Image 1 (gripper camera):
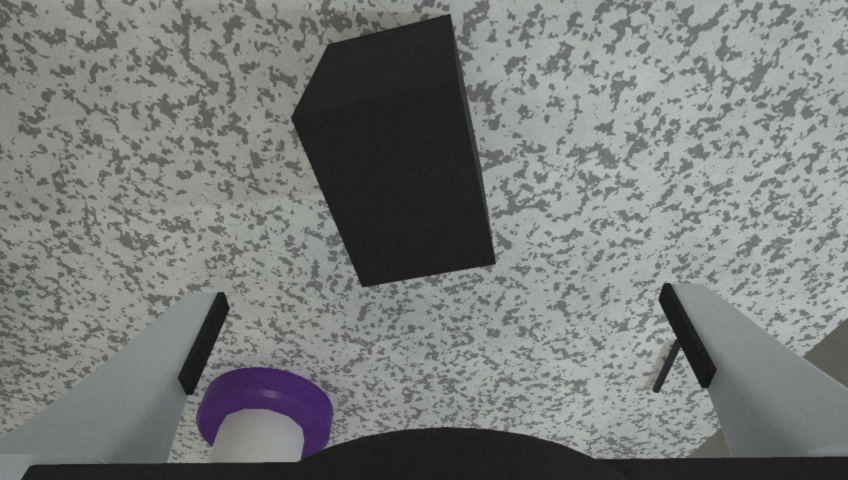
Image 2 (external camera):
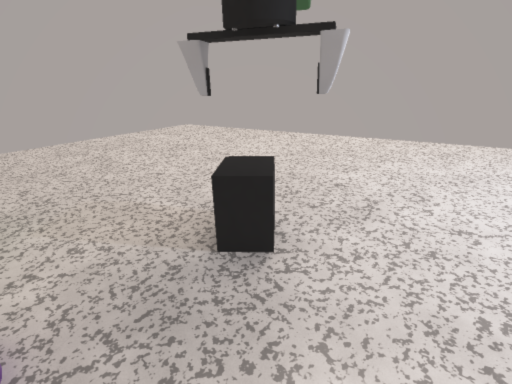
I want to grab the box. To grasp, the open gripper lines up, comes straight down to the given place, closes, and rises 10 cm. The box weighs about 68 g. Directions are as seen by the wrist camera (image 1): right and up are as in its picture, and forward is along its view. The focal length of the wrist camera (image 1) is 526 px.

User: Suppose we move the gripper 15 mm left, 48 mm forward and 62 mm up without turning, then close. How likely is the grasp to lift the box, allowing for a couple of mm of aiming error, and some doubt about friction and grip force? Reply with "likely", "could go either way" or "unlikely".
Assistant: could go either way

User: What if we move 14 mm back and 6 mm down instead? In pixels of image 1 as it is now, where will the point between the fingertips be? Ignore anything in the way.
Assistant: (443, 331)

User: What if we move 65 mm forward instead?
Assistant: (435, 276)

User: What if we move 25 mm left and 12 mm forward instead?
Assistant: (339, 290)

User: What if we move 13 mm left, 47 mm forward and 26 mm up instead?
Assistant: (395, 197)

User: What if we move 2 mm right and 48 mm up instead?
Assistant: (451, 85)

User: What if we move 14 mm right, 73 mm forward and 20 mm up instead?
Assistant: (473, 218)

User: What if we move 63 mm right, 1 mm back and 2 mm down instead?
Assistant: (721, 303)

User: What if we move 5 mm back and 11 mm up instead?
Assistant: (442, 247)
